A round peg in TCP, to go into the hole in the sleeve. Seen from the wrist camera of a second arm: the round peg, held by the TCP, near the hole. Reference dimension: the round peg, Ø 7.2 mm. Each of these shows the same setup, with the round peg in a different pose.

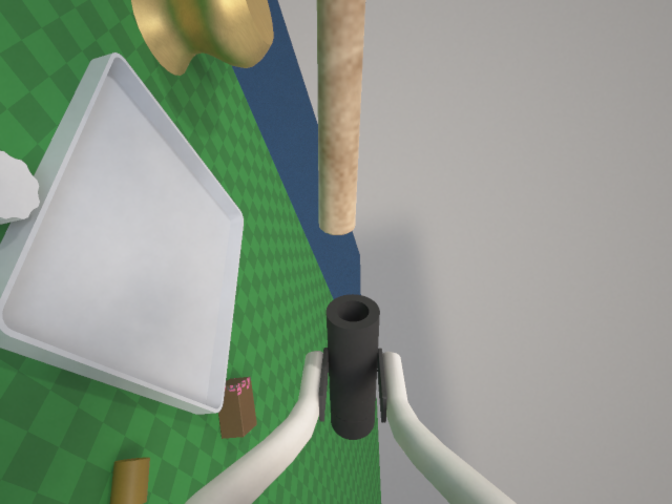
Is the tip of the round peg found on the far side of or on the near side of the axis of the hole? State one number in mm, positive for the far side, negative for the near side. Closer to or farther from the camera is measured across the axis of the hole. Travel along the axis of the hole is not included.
-8.6
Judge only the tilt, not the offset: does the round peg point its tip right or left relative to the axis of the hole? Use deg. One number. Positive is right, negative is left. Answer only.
-2
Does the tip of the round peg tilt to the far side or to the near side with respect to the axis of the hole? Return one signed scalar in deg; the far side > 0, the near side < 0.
1
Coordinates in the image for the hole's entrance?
(352, 310)
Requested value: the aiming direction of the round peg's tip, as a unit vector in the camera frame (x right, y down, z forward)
[-0.01, 0.83, 0.55]

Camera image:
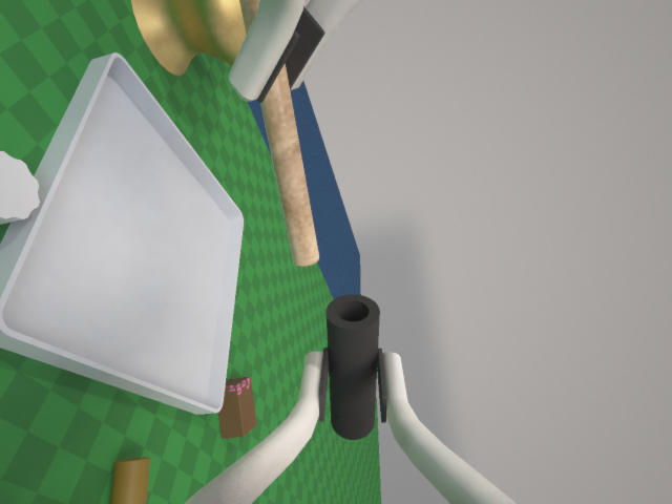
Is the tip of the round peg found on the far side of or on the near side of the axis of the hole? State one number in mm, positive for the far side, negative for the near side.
12.9
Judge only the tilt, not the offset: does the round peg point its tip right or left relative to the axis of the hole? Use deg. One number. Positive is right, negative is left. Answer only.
7
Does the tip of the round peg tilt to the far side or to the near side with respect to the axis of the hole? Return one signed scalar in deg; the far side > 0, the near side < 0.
-8
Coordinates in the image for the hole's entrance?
(352, 310)
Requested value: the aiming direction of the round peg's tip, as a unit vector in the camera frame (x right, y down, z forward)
[0.14, 0.90, 0.40]

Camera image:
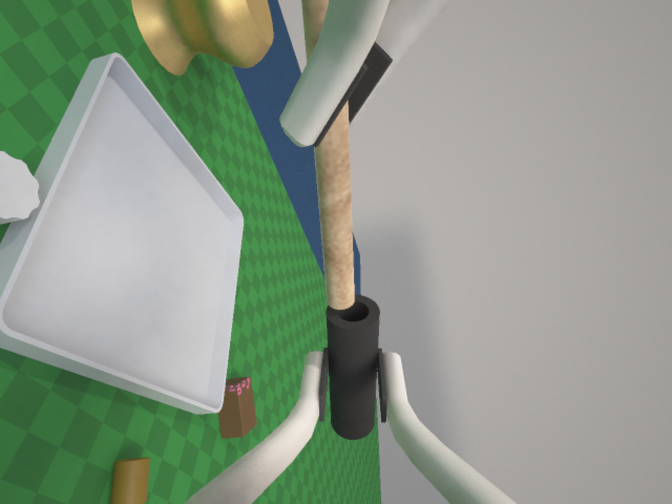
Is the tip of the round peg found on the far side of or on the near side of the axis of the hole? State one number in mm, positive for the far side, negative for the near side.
2.3
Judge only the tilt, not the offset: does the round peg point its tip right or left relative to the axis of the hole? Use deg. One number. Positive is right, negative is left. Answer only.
2
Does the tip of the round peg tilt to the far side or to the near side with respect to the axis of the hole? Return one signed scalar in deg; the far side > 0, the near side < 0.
3
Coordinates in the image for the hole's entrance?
(352, 310)
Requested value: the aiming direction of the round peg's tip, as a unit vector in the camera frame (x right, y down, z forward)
[0.05, 0.82, 0.57]

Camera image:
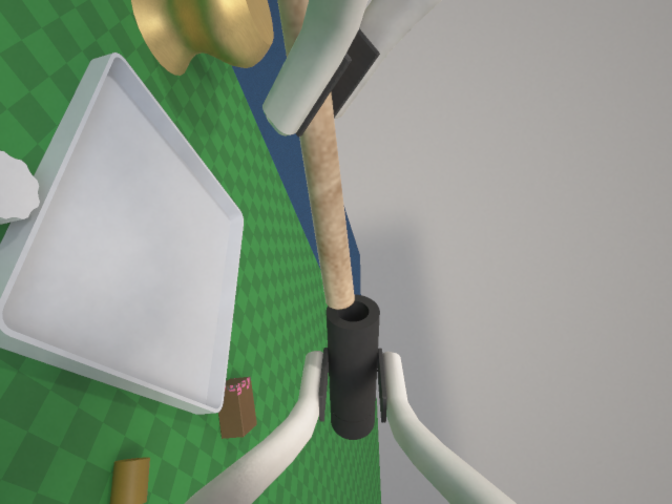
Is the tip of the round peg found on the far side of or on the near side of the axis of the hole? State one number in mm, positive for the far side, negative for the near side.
-0.8
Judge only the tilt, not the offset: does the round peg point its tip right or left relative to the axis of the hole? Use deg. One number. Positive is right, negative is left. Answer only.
5
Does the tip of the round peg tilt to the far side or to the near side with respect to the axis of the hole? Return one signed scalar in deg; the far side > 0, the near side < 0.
-1
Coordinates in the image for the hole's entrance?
(352, 310)
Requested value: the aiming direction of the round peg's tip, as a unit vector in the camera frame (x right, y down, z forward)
[0.11, 0.85, 0.51]

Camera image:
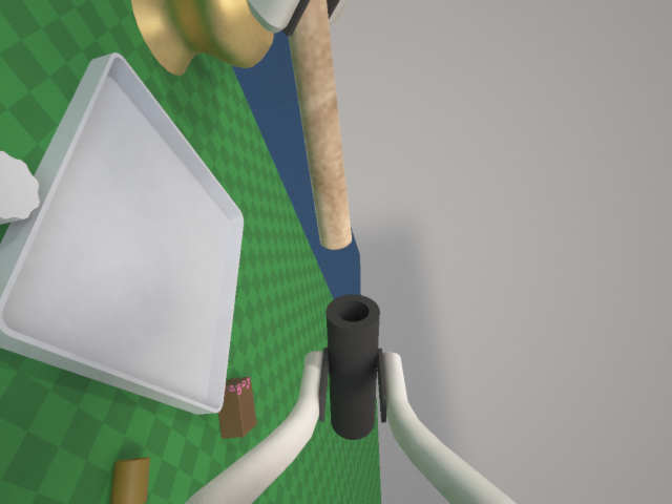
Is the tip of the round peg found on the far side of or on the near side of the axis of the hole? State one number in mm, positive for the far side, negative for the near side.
-0.4
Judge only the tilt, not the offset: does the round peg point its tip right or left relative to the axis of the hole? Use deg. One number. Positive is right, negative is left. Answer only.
5
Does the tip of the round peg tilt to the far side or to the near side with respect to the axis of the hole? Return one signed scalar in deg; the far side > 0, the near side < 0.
0
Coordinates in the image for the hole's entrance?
(352, 310)
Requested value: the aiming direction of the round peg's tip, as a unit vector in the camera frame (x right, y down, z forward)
[0.11, 0.84, 0.53]
